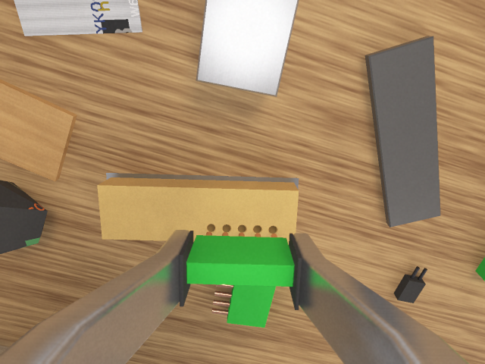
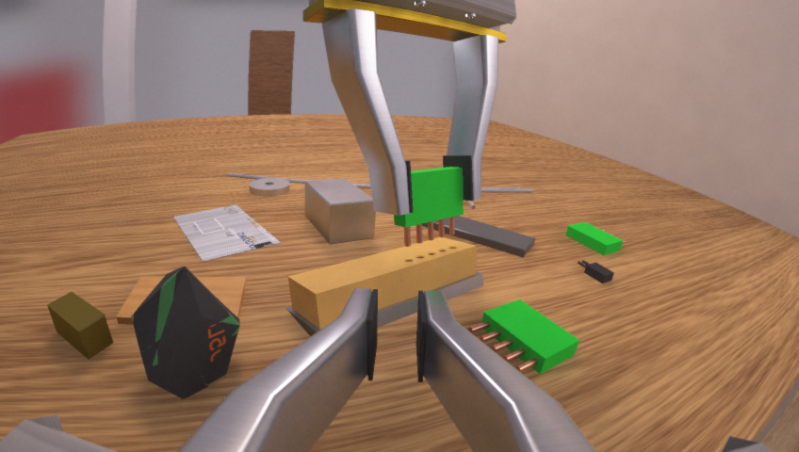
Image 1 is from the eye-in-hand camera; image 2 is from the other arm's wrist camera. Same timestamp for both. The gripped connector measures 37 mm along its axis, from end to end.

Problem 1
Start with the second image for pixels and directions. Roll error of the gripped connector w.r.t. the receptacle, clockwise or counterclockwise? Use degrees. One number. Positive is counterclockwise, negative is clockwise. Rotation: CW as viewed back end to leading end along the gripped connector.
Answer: 0
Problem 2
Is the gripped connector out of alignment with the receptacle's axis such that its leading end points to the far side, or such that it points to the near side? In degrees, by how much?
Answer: 0°
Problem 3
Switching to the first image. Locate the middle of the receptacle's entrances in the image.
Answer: [241, 229]
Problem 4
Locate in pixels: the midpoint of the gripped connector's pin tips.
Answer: [241, 235]
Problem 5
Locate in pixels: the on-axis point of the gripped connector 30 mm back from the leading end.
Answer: [240, 266]
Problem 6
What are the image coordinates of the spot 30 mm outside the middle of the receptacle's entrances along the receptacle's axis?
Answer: [240, 256]
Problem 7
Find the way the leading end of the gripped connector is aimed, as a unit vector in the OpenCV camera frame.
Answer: [0.01, -0.25, 0.97]
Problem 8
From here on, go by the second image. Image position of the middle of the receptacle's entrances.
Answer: [431, 253]
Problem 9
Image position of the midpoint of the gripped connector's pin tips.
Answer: [430, 239]
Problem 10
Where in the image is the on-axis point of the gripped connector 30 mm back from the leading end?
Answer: [429, 183]
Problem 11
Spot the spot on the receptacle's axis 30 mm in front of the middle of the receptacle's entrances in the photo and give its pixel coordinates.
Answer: [429, 198]
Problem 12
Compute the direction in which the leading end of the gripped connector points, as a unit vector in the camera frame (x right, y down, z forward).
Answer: [0.04, 0.97, 0.22]
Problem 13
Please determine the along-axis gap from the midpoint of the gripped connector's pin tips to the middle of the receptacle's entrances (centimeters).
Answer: 0.77 cm
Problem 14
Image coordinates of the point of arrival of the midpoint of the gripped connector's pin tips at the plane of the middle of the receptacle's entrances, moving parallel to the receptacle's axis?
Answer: [431, 253]
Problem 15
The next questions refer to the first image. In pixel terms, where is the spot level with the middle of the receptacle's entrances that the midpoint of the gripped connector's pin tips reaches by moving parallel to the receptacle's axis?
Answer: [241, 229]
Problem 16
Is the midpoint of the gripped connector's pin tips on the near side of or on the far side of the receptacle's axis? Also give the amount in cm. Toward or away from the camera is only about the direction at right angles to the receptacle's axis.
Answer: 0.00 cm
